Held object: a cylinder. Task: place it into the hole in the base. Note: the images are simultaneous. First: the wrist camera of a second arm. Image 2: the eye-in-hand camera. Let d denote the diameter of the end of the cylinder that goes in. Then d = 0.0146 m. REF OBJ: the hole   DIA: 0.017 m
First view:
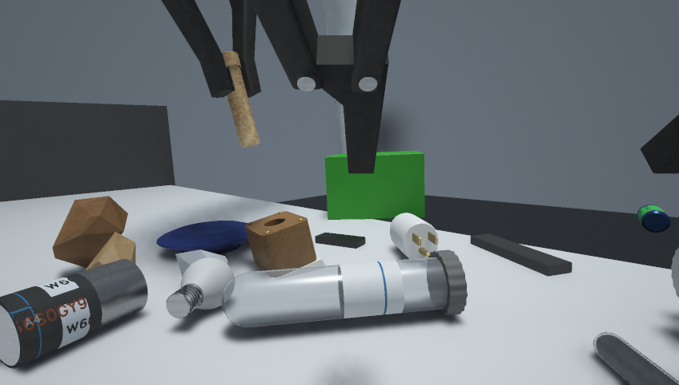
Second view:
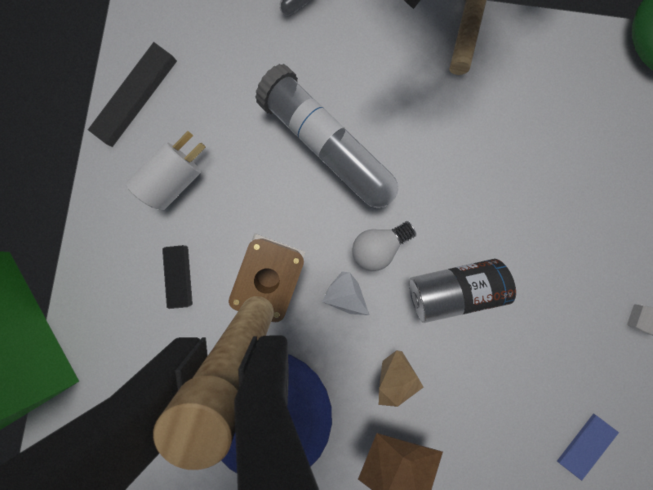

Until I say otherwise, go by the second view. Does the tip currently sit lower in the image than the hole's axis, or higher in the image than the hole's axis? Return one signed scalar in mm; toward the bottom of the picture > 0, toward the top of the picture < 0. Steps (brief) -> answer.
Tip at (257, 311), hole at (266, 281)
Gap along the axis ≈ 62.0 mm
Pushed straight in, it lands at (267, 286)
Its miss has a component of 5.9 px toward the bottom of the picture
Scale that way ≈ 1.5 px/mm
Offset = 5.9 / 1.5 = 3.9 mm
Answer: 3.9
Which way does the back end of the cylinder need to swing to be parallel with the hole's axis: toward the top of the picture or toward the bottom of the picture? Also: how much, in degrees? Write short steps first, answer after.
Tip at (257, 311)
50 mm back along its center line: (219, 385)
If it were straight, that would be at (239, 359)
The difference has a component of 25.7 px toward the bottom of the picture
At about 3.54 px/mm, that's 25.7 / 3.54 = 7.3 mm
Its back end leans asin(7.3 / 50) = 8° that way, so its tip points toward the top of the picture
Answer: 8 degrees up
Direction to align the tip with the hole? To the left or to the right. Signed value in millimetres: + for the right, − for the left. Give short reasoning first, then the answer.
Tip at (257, 311), hole at (266, 281)
Gap along the axis ≈ 62.0 mm
Pushed straight in, it lands at (267, 286)
Its miss has a component of 0.1 px to the right
Scale that way ≈ 1.53 px/mm
Offset = 0.1 / 1.53 = 0.1 mm
Answer: -0.1
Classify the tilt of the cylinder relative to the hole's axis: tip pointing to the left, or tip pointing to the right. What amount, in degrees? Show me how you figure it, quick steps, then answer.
Tip at (257, 311)
50 mm back along its center line: (219, 385)
If it were straight, that would be at (239, 359)
The difference has a component of 20.5 px to the left
At about 3.74 px/mm, that's 20.5 / 3.74 = 5.5 mm
Its back end leans asin(5.5 / 50) = 6° that way, so its tip points to the right
Answer: 6 degrees right
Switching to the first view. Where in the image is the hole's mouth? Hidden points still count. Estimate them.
(274, 222)
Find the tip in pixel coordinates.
(250, 145)
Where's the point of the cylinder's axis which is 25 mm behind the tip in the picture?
(241, 112)
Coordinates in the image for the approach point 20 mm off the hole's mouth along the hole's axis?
(268, 198)
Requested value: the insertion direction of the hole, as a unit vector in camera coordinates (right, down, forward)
[0.21, 0.95, 0.24]
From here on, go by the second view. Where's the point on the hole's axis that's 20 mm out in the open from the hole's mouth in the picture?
(264, 286)
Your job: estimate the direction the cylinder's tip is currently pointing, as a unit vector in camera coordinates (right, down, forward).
[-0.03, -0.18, 0.98]
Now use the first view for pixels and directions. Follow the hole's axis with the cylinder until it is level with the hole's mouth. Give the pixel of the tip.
(271, 222)
